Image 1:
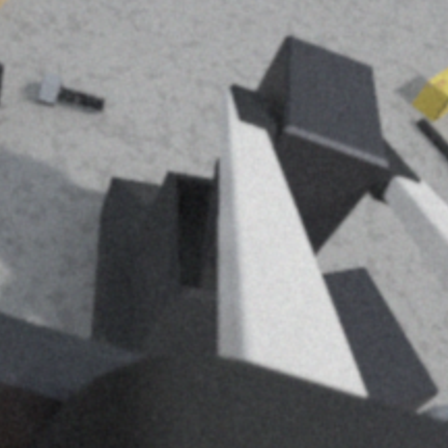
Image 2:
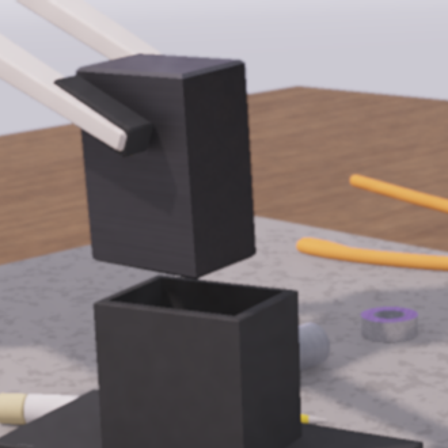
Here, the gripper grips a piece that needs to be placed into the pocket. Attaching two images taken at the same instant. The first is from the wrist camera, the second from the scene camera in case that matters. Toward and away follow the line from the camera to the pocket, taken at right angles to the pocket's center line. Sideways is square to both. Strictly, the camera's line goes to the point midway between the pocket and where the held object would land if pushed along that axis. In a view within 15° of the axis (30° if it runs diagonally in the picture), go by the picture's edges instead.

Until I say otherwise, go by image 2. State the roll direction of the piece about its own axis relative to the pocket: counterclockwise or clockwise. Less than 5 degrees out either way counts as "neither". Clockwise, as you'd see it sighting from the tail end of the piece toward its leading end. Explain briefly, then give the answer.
Across its leading end, its midline runs from (126, 250) to (224, 268)
Matched to the pocket, that would run from (119, 253) to (231, 265)
So it's rolled about 10° clockwise
Answer: Clockwise
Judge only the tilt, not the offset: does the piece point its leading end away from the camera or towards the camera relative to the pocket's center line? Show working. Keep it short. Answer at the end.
If it were straight, the piece would be seen about 76° from end-on
It's seen about 74° from end-on
Its tail end leans 76 - 74 = 2° towards the camera, so its leading end points away from the camera
Answer: Away
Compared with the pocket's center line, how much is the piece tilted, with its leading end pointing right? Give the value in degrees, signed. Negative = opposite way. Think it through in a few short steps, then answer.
Leading end at (173, 259)
30 mm back along its center line: (165, 138)
If it were straight, that would be at (168, 137)
The difference has a component of 3.1 px left
At about 4.18 px/mm, that's 3.1 / 4.18 = 0.7 mm
Its tail end leans asin(0.7 / 30) = 1° that way, so its leading end points right
Answer: 1
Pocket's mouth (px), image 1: (220, 234)
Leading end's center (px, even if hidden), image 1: (246, 225)
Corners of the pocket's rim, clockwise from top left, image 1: (176, 177), (254, 191), (270, 298), (179, 285)
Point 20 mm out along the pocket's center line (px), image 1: (245, 188)
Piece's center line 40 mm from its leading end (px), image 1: (317, 119)
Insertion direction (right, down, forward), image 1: [-0.27, 0.70, 0.66]
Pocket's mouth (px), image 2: (195, 295)
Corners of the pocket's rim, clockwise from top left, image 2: (107, 300), (160, 277), (284, 291), (234, 316)
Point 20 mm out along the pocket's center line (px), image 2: (192, 216)
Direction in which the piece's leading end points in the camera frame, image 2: [0.07, 0.95, 0.31]
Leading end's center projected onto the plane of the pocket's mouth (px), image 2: (175, 298)
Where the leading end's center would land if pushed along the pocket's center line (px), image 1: (234, 247)
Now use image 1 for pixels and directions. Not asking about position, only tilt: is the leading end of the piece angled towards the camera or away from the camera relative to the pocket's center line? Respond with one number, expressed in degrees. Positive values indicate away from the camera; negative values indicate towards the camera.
-1
